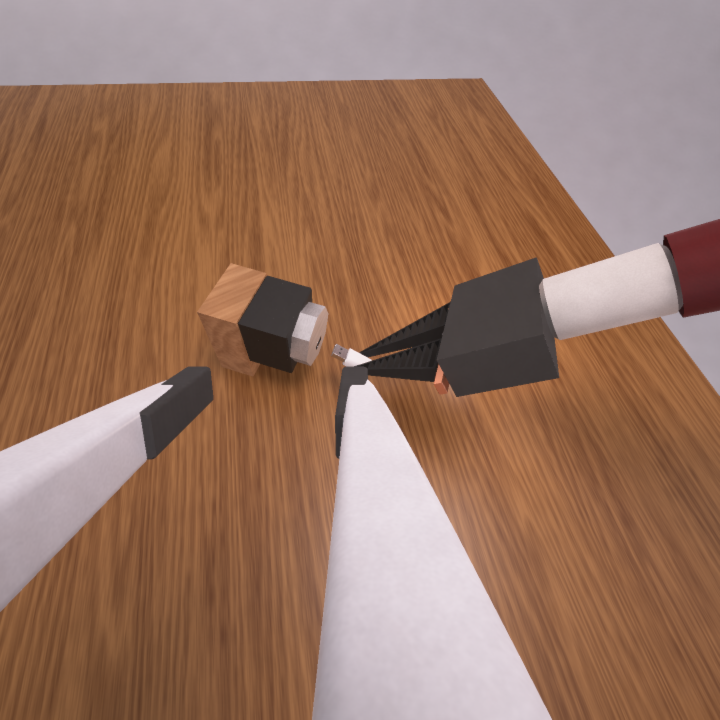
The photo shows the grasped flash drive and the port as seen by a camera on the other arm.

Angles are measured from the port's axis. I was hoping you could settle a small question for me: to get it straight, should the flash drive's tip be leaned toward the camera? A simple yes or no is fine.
No

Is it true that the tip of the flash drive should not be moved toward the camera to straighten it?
Yes

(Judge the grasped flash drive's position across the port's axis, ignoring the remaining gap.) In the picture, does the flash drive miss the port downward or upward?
It misses downward in the picture.

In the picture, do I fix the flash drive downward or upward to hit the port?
Fix it upward in the picture.

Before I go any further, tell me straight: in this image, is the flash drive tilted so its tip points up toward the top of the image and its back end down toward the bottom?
Yes

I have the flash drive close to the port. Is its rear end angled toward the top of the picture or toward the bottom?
Bottom
